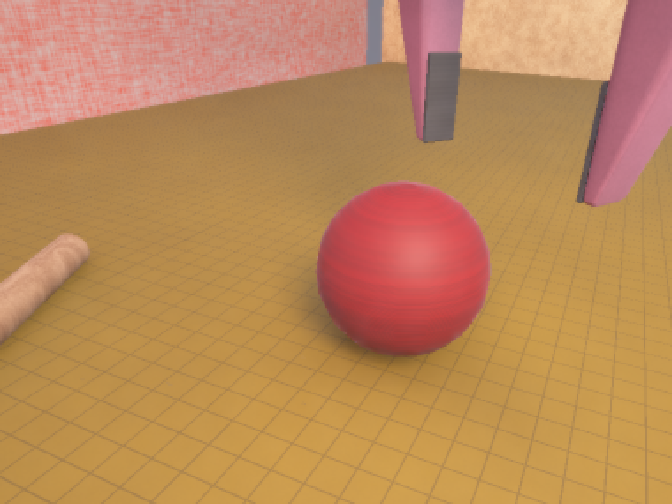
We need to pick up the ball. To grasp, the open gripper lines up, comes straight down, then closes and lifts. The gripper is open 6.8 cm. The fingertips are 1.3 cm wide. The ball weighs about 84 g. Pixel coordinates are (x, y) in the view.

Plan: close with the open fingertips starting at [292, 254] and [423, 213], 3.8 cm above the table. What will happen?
It slips out as the fingers close.
